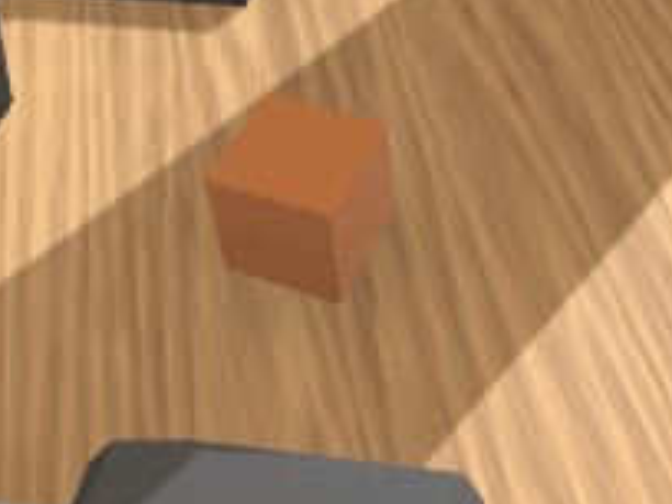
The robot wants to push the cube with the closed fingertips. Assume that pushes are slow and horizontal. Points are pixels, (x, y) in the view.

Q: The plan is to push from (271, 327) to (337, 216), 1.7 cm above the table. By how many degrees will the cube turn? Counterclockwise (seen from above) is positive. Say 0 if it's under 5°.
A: 33
